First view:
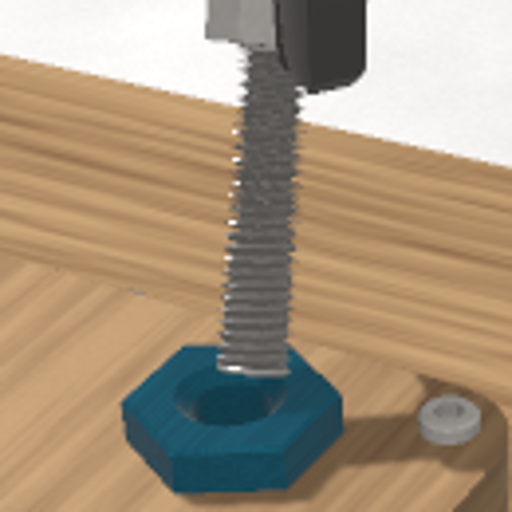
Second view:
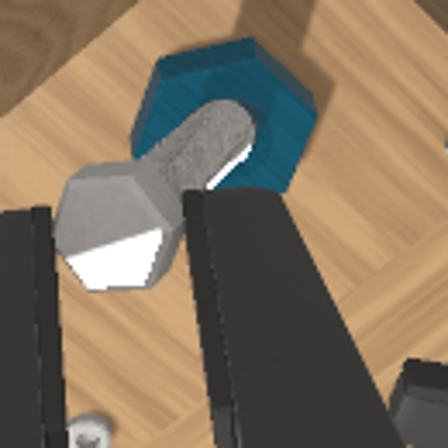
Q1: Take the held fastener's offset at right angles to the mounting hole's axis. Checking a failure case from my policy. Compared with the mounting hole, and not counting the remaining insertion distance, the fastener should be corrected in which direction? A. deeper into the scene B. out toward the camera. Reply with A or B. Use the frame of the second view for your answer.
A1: A
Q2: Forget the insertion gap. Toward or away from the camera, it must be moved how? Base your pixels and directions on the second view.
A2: Away from the camera
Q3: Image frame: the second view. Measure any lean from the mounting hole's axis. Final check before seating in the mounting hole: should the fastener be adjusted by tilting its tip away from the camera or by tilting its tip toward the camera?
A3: It should be adjusted by tilting its tip 20.1° toward the camera.
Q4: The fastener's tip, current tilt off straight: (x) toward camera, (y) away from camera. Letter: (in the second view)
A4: y
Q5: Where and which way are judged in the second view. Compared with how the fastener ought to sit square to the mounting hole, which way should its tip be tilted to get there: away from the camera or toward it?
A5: Toward it
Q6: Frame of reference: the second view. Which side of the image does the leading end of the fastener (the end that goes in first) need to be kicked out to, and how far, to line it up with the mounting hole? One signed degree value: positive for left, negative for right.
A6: 20.6°
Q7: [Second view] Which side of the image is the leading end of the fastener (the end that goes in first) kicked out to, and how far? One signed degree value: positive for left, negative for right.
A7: -20.6°
